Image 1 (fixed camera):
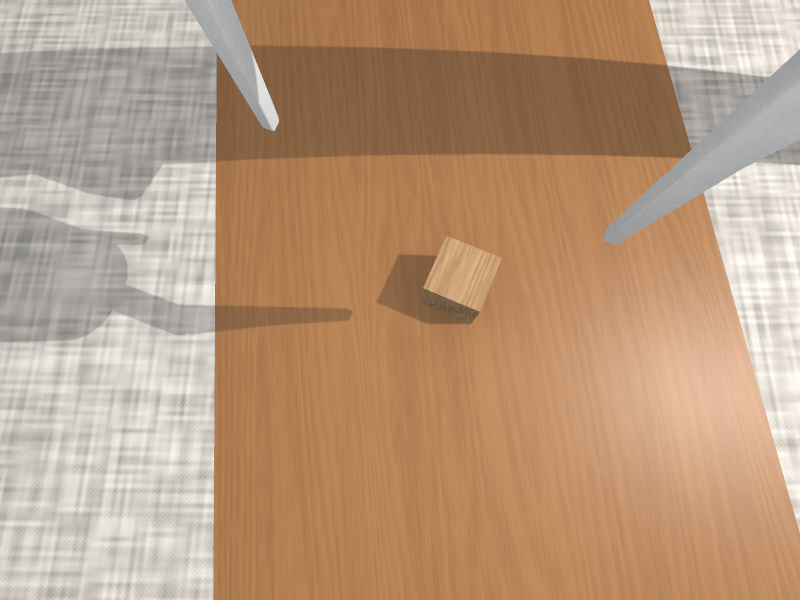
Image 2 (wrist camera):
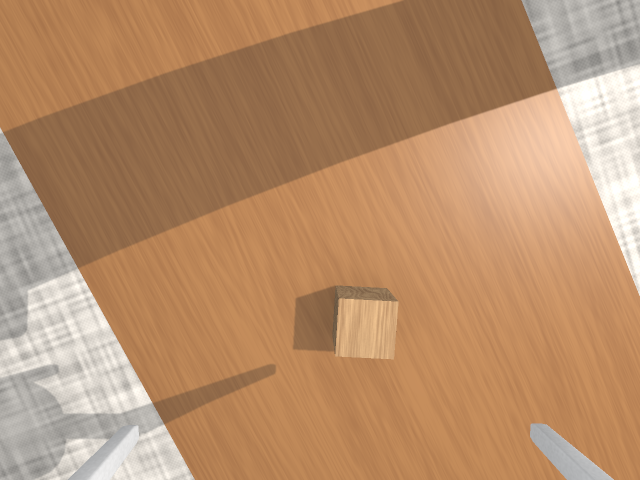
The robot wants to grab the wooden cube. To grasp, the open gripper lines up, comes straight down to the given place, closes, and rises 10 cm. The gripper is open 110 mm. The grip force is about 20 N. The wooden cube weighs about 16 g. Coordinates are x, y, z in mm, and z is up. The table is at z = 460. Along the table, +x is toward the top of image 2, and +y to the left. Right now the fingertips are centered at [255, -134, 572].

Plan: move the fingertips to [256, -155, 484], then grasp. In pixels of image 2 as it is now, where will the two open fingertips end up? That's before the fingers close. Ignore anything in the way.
[260, 324] and [473, 324]

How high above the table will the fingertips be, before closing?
24 mm

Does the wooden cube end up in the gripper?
Yes.
